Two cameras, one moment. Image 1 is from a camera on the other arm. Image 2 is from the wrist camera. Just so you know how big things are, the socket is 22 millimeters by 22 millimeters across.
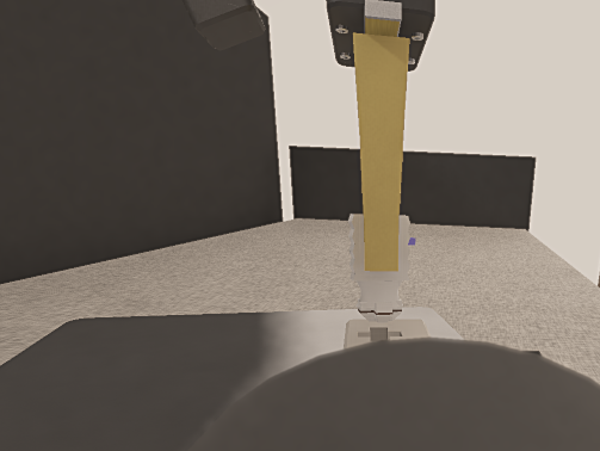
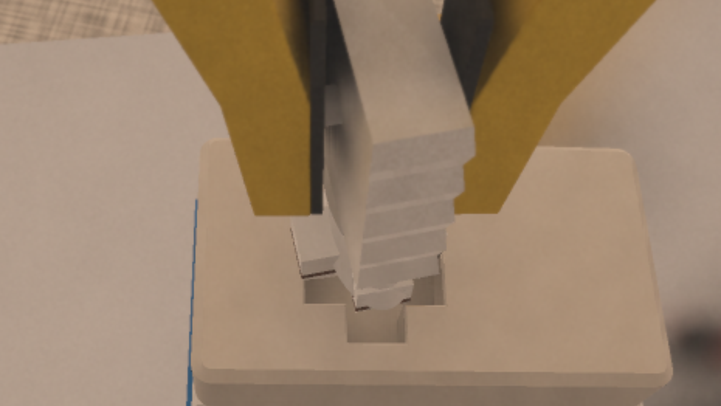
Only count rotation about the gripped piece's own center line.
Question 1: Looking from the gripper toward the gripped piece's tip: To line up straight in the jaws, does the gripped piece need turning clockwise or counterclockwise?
clockwise
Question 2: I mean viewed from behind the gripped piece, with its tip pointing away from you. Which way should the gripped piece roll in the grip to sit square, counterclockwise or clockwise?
clockwise
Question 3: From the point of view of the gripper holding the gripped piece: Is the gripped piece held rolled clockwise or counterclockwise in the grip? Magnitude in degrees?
counterclockwise, 11°
